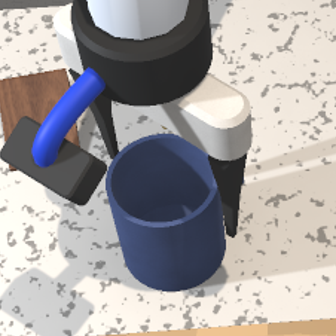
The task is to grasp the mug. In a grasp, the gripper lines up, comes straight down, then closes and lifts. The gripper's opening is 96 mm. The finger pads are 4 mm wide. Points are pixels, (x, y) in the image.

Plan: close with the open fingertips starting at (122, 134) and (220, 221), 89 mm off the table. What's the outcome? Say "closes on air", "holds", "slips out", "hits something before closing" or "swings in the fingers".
closes on air
